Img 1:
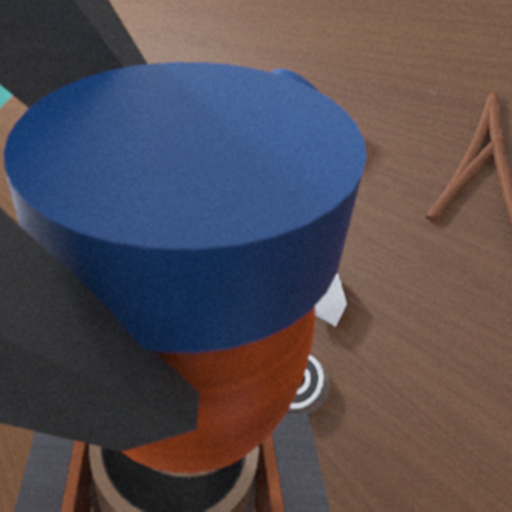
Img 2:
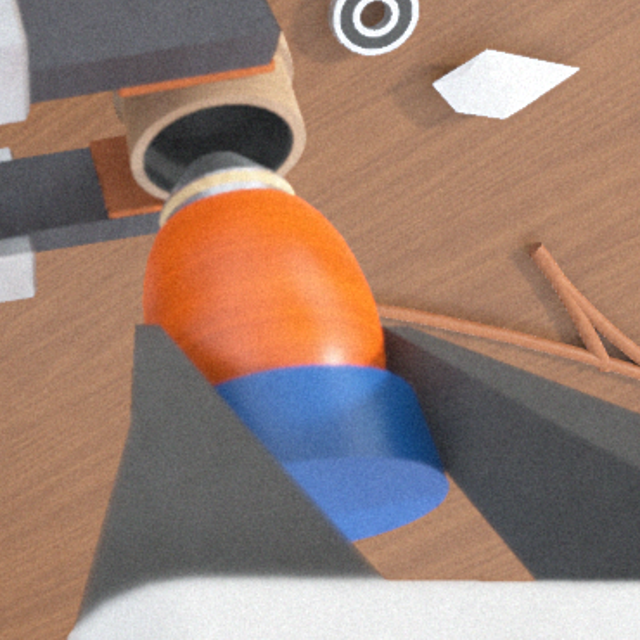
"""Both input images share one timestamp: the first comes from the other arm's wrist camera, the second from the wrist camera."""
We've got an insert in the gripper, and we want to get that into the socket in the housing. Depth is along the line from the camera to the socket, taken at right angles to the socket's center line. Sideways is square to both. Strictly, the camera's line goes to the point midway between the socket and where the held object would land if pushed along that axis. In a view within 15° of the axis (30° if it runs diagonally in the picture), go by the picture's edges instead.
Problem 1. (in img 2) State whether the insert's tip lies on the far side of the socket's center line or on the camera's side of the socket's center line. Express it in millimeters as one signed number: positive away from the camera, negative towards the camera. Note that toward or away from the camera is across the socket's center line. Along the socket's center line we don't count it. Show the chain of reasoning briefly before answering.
Img 2: leading end at (215, 171), socket at (217, 153)
Img 1: leading end at (186, 433), socket at (174, 437)
Let g be the gap along the axis, d the offset away from img 2's camera, and s the offset to the right in img 2
s ≈ -1.1 mm
In img 2 it looks 3.2 mm out along the axis: 0.79 g + 0.61 d = 3.2
In img 1 it looks 2.4 mm across the axis (right is positive): 0.96 d - 0.26 s = 2.4
Solving: g = 2.4 mm, d = 2.2 mm
=> 2.2
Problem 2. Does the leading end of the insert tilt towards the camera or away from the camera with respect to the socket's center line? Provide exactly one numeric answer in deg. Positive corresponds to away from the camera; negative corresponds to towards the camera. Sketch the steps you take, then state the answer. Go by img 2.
If it were straight, the insert would be seen about 53° from end-on
It's seen about 52° from end-on
Its back end leans 53 - 52 = 1° towards the camera, so its leading end points away from the camera
=> 1
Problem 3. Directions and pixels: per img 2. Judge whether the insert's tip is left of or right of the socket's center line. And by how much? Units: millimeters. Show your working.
Leading end at (215, 171), socket at (217, 153)
Gap along the axis ≈ 2.4 mm
Pushed straight in, it lands at (213, 161)
Its miss has a component of 5.8 px left
Scale that way ≈ 5.41 px/mm
Offset = 5.8 / 5.41 = 1.1 mm
=> left, 1.1 mm
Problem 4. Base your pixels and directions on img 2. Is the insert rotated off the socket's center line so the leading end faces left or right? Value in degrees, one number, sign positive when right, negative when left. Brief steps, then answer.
Leading end at (215, 171)
50 mm back along its center line: (280, 410)
If it were straight, that would be at (272, 414)
The difference has a component of 9.2 px right
At about 6.57 px/mm, that's 9.2 / 6.57 = 1.4 mm
Its back end leans asin(1.4 / 50) = 2° that way, so its leading end points left
=> -2
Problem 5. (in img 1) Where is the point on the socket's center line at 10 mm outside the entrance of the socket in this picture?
(174, 410)
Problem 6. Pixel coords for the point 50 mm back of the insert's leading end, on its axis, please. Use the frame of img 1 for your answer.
(185, 236)
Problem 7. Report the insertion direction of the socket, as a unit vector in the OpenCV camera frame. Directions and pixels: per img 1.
[-0.02, 0.78, 0.63]
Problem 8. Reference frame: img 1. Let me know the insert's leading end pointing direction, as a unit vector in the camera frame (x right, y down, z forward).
[0.01, 0.79, 0.61]
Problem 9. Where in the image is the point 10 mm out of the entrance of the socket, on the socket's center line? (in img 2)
(226, 195)
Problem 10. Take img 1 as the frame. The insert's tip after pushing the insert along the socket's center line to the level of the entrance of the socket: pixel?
(186, 439)
